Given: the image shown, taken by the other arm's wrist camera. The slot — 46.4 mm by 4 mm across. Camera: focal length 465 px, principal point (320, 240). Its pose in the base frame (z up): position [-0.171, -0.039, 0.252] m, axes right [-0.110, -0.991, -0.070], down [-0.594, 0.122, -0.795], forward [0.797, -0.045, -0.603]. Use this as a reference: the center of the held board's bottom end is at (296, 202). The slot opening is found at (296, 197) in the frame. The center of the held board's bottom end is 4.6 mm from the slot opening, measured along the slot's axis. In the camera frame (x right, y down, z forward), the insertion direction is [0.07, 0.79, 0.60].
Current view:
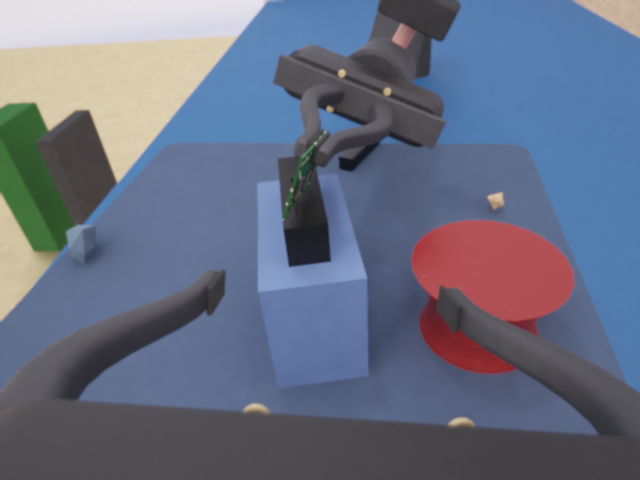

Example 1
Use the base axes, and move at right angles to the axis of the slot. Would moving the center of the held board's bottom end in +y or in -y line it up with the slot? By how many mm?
-y, 0.4 mm
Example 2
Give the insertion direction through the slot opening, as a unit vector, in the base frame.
[0.00, 0.00, -1.00]
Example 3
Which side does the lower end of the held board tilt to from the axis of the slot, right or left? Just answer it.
left
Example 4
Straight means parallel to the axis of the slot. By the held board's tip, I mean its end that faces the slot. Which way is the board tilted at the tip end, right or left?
Left
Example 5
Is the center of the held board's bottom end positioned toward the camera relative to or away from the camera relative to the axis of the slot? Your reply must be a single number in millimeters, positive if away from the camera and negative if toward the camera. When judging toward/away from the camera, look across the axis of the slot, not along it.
-11.7
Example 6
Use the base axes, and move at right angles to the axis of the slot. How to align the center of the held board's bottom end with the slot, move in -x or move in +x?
+x
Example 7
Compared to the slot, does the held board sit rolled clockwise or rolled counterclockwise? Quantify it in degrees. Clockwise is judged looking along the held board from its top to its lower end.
clockwise, 24 degrees
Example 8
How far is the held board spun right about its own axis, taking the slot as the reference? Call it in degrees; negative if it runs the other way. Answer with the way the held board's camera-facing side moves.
-24
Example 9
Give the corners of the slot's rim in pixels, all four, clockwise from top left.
(290, 178), (297, 177), (303, 219), (296, 220)
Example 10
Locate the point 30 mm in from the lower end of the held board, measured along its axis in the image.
(312, 154)
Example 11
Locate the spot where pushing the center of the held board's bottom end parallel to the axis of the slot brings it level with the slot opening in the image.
(297, 208)
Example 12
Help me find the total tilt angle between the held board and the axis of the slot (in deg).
21 degrees
